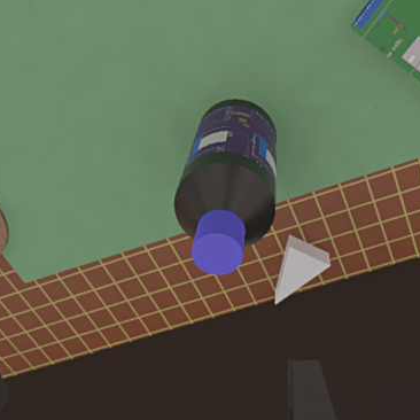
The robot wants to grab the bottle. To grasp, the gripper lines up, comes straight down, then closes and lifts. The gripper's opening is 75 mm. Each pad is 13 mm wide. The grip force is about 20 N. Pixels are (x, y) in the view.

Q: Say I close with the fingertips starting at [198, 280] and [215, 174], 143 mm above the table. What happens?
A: It's held firmly, and lifts cleanly.
